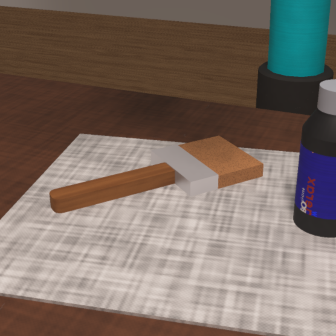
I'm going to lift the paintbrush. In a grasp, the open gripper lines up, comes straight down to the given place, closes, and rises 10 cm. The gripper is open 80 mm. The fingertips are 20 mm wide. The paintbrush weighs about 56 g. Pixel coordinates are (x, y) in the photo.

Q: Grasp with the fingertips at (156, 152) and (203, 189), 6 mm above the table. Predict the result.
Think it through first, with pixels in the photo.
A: Way in: clear.
The fingers overlap it by 7 mm from their tips.
Width at the pads: 68 mm
Once gripped, the pads press on it head-on.
Weight: about 56 g
Center of mass: (177, 170), 1 mm horizontally from the middle of where it's gripped
The pads can hold that.
Answer: It's held firmly, and lifts cleanly.
